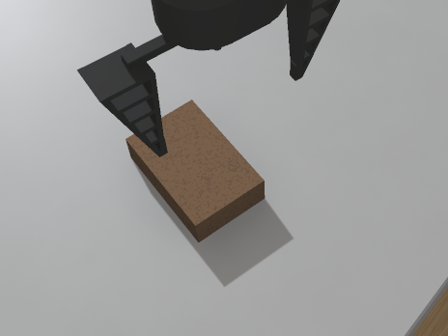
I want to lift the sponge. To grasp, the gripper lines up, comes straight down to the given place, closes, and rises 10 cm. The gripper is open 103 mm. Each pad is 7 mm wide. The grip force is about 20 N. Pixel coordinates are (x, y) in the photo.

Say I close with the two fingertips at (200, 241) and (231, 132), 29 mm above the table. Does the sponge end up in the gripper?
No
